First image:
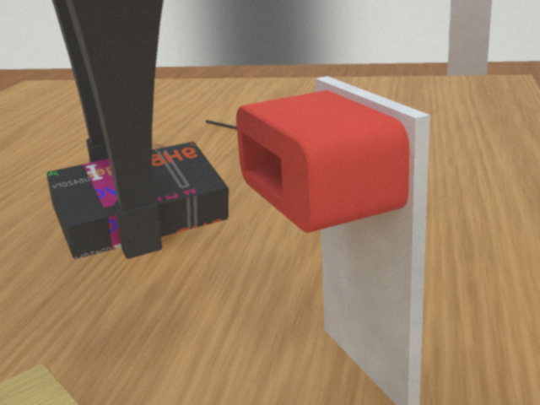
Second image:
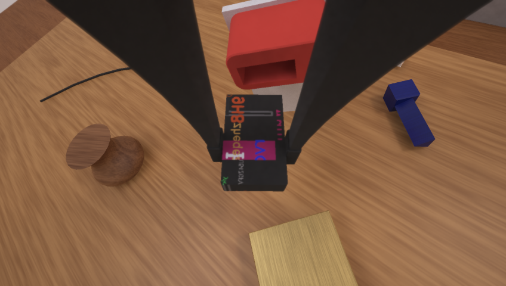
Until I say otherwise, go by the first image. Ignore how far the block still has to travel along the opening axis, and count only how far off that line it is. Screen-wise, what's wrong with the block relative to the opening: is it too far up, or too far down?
It's too far down on the screen.
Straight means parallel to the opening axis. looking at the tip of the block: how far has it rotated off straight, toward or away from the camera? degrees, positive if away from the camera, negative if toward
+1.9°
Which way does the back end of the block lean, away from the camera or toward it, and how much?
Toward the camera, 1.9 degrees.
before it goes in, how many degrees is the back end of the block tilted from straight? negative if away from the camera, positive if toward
+1.9°
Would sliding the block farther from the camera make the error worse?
Yes
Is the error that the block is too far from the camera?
Yes
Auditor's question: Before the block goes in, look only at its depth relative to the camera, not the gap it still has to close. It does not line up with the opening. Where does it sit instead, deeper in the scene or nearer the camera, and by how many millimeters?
Deeper in the scene, 10.8 mm
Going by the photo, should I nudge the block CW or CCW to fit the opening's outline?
Nudge it 14.4° CCW.
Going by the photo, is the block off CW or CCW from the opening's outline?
It's off 14.4° CW.
